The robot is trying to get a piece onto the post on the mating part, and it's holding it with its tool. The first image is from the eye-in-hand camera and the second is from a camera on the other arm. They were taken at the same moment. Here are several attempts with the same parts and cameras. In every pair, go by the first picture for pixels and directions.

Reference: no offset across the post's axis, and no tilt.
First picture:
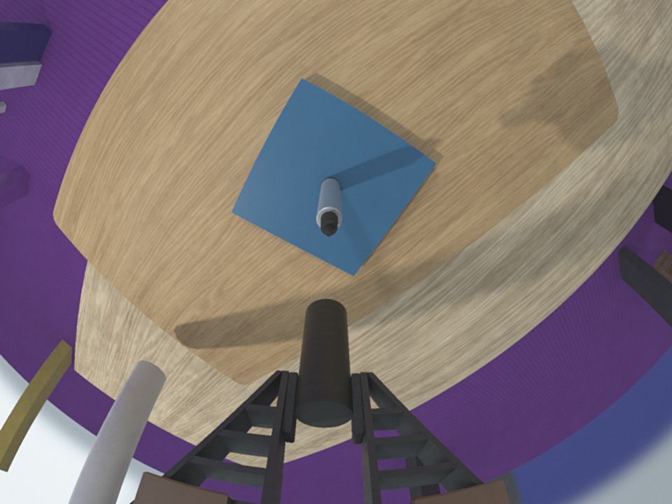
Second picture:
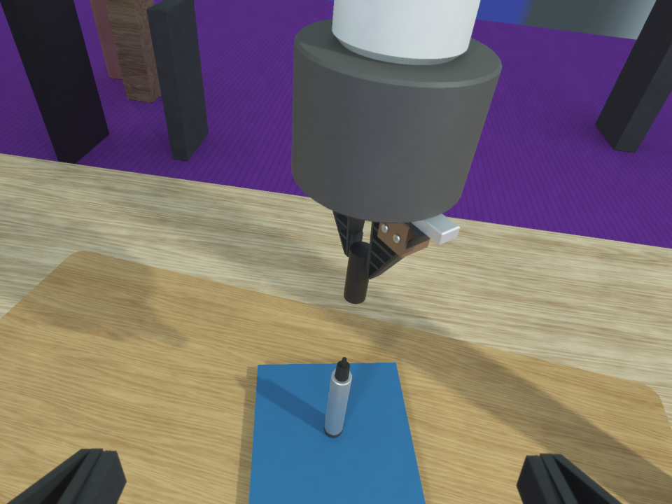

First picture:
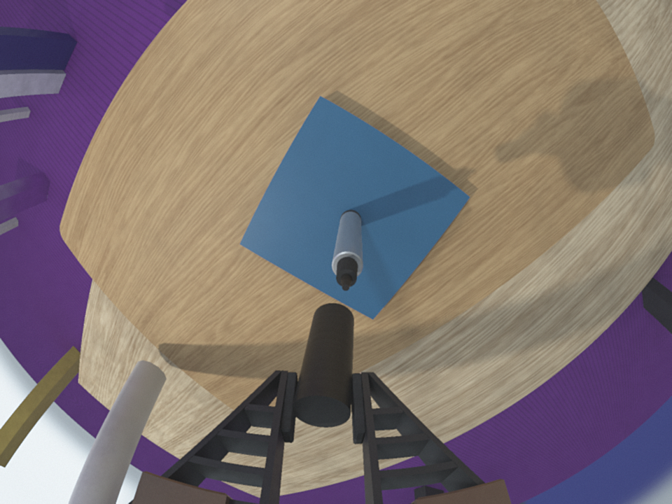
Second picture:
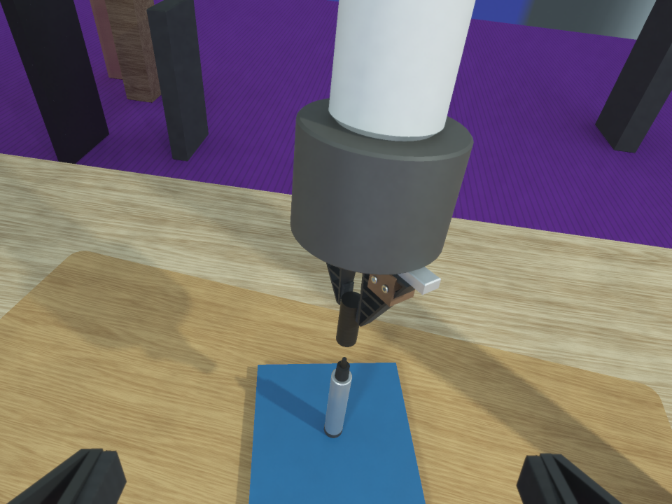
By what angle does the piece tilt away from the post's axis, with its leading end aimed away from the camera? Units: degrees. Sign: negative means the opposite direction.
0
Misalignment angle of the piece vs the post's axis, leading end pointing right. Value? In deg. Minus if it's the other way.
0
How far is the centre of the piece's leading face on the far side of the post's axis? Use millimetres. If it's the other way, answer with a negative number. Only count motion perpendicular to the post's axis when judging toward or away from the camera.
-3.6
